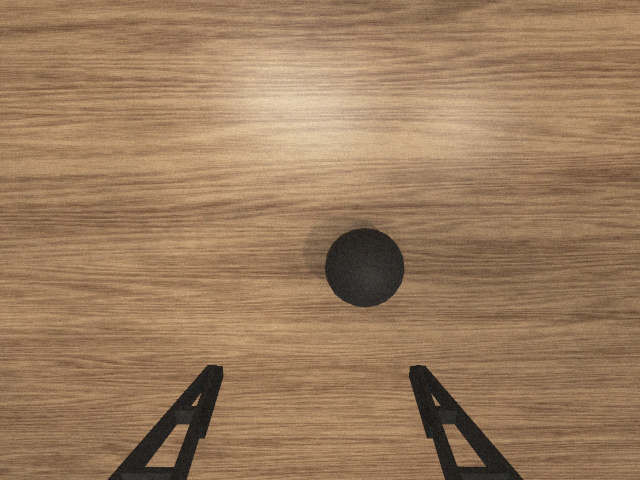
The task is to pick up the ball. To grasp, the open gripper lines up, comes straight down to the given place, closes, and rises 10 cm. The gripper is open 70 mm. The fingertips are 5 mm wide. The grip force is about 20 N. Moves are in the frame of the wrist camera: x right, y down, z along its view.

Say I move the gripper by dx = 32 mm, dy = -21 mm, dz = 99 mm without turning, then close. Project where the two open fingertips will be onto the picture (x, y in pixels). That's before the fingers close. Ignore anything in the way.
(312, 286) and (426, 286)

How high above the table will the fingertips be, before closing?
59 mm

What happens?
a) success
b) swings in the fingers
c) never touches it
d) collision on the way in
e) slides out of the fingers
c
